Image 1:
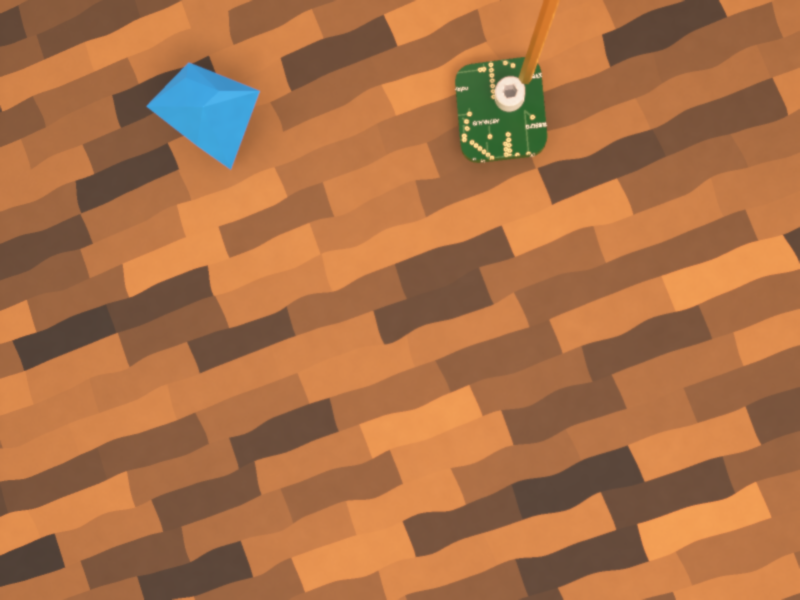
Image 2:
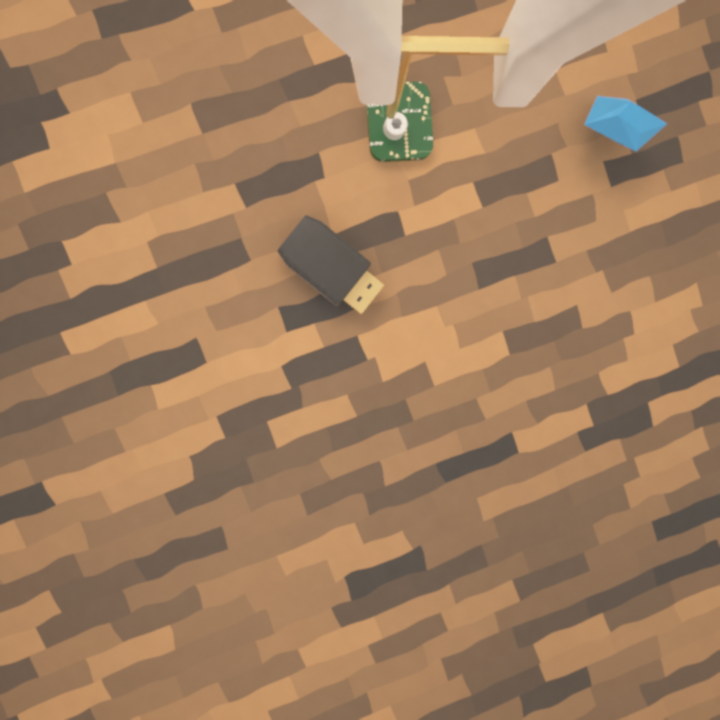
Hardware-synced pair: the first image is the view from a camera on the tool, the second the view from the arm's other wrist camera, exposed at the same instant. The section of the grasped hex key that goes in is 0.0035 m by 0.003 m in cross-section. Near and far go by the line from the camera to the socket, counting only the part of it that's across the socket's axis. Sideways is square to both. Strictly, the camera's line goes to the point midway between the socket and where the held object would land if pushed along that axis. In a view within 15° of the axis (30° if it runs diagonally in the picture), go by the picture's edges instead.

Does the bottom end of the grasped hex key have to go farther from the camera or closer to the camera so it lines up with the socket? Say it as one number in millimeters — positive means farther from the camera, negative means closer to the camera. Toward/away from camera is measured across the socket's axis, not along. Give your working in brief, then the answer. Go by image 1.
Image 1: bottom at (524, 79), socket at (510, 90)
Image 2: bottom at (391, 114), socket at (396, 123)
Let g be the gap along the axis, d the offset away from image 1's camera, and s the offset to the right in image 1
s ≈ 3.6 mm
In image 1 it looks 3.1 mm out along the axis: 0.34 g + 0.94 d - 0.03 s = 3.1
In image 2 it looks 1.6 mm out along the axis: 0.4 g - 0.87 d - 0.3 s = 1.6
Solving: g = 7.9 mm, d = 0.6 mm
So: -0.6
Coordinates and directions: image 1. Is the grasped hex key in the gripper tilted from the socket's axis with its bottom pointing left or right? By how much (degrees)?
6° left
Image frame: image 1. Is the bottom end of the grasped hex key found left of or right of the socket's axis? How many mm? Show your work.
Bottom at (524, 79), socket at (510, 90)
Gap along the axis ≈ 7.9 mm
Pushed straight in, it lands at (523, 89)
Its miss has a component of 13.0 px right
Scale that way ≈ 3.65 px/mm
Offset = 13.0 / 3.65 = 3.6 mm
So: 3.6 mm right
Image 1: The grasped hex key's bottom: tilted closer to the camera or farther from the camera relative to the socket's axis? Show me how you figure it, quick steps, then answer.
Bottom at (524, 79)
30 mm back along its center line: (549, 7)
If it were straight, that would be at (532, 28)
The difference has a component of 23.8 px farther from the camera
At about 4.49 px/mm, that's 23.8 / 4.49 = 5.3 mm
Its top leans asin(5.3 / 30) = 10° that way, so its bottom points closer to the camera
So: closer
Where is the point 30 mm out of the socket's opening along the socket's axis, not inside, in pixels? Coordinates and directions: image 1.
(514, 45)
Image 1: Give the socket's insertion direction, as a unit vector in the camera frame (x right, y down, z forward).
[0.13, 0.04, 0.99]
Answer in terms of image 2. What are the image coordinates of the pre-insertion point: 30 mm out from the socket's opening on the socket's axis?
(415, 85)
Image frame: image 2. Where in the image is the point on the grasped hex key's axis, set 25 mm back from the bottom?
(395, 94)
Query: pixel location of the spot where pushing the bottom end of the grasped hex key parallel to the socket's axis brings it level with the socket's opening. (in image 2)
(387, 123)
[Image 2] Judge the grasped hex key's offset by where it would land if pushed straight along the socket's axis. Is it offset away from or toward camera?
Toward
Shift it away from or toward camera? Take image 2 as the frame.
Away
